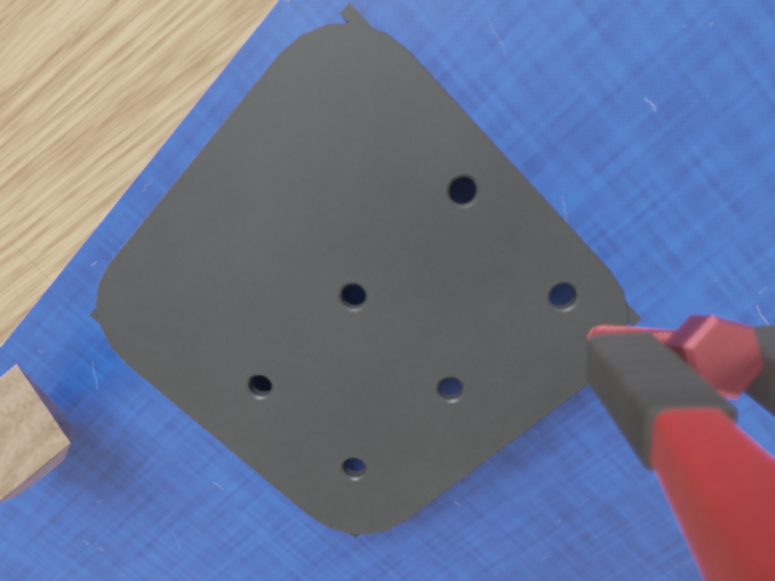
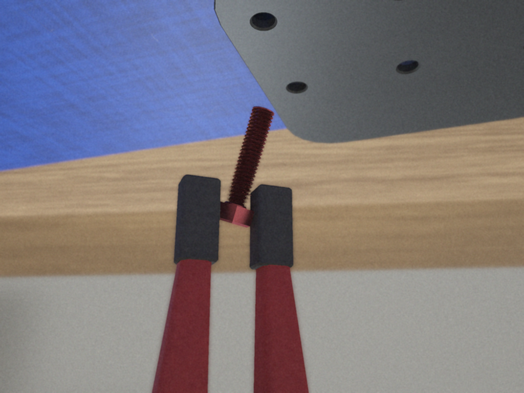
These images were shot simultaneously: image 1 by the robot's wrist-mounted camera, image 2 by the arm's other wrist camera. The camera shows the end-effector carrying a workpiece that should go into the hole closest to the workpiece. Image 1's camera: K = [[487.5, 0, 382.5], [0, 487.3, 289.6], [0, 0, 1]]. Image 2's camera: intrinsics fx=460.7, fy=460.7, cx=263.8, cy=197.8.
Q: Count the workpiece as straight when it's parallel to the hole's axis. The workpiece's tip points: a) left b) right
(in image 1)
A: a

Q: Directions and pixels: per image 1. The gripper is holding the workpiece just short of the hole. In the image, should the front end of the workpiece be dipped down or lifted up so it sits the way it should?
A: up

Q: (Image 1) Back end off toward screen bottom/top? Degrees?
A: Toward screen top, 19.8°

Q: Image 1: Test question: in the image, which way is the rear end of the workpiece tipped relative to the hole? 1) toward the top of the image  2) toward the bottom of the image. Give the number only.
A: 1
